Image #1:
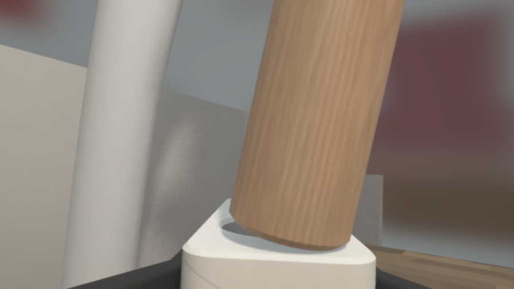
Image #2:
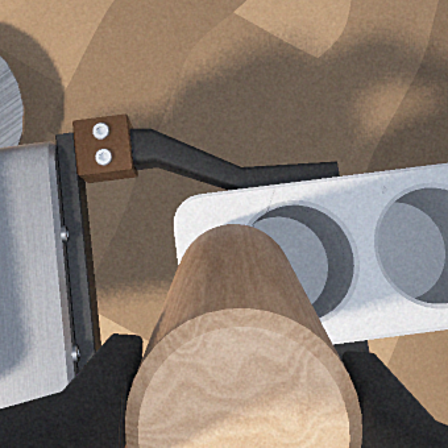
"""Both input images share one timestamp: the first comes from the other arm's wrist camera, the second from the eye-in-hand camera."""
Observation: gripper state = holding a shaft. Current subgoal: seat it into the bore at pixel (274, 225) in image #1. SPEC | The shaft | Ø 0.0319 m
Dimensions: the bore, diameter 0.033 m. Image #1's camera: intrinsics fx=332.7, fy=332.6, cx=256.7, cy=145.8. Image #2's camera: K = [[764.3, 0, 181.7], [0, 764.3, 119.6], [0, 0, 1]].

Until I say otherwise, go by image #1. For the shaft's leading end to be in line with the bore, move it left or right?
left
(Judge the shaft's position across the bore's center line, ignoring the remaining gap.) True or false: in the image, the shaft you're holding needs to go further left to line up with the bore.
True
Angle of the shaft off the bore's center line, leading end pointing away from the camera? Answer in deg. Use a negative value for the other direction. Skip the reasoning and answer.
+4
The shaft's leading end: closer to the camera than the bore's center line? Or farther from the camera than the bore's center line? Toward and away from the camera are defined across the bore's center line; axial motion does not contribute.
closer
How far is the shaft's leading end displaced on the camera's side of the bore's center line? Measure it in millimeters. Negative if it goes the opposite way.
+18
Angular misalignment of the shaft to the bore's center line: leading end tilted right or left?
left
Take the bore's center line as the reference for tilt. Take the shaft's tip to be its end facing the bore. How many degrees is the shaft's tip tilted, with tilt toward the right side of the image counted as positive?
-10°
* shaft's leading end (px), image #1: [286, 229]
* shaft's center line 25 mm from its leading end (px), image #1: [307, 135]
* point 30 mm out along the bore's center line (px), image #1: [278, 131]
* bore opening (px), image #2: [296, 262]
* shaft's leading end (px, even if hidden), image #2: [234, 280]
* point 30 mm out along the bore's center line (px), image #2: [314, 259]
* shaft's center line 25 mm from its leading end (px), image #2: [235, 298]
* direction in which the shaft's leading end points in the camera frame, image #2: [0.06, 0.03, 1.00]
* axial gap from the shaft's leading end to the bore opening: 3 mm
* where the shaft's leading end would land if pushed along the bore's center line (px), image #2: [233, 280]
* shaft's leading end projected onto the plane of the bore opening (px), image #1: [286, 239]
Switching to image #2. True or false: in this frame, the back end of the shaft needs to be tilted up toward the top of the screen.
True
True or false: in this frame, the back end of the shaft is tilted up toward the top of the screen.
False
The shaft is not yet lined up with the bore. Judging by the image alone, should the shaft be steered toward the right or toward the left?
Toward the right
